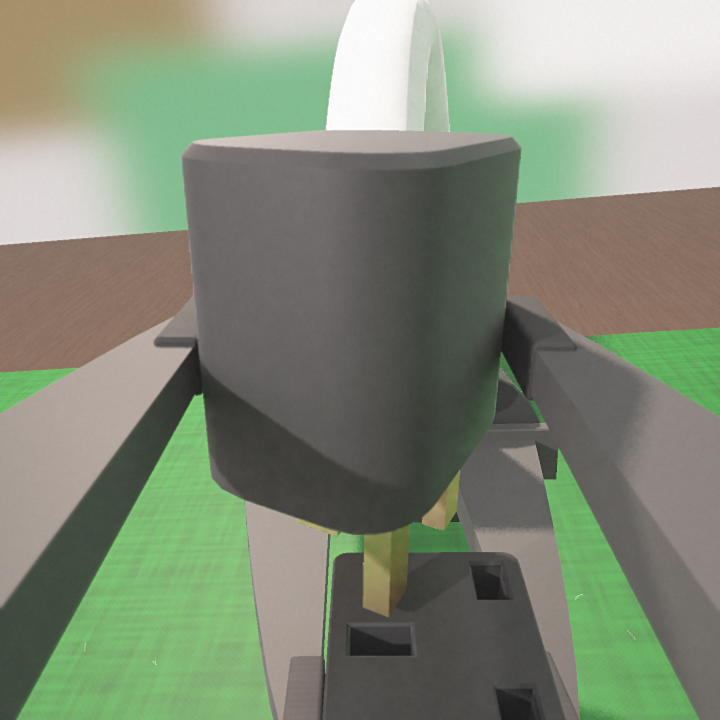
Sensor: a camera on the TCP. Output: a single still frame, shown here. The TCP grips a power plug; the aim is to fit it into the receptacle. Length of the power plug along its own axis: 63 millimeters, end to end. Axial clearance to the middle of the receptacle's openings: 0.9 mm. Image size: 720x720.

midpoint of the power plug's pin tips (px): (361, 538)
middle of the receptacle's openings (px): (434, 638)
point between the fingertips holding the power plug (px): (364, 318)
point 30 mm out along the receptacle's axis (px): (443, 458)
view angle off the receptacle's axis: 41°
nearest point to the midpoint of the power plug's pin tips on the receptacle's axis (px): (434, 633)
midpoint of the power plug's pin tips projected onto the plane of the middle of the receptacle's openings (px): (361, 542)
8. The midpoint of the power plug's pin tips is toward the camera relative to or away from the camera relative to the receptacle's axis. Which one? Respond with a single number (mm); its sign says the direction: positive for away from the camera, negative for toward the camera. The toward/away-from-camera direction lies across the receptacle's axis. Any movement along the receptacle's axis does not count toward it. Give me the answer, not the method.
18.9
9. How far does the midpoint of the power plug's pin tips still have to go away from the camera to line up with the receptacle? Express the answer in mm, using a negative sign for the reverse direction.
-18.9
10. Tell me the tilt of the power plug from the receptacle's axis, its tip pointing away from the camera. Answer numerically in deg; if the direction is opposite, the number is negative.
-3
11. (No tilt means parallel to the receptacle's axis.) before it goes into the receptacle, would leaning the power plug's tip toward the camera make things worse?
yes
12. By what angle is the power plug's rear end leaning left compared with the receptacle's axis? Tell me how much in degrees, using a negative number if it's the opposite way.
-1
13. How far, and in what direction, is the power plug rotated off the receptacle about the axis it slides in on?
27 degrees clockwise
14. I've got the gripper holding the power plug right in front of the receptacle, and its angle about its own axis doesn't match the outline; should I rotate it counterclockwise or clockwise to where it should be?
Rotate it 27° counterclockwise.
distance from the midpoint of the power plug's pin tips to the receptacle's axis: 22.0 mm
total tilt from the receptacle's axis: 3°
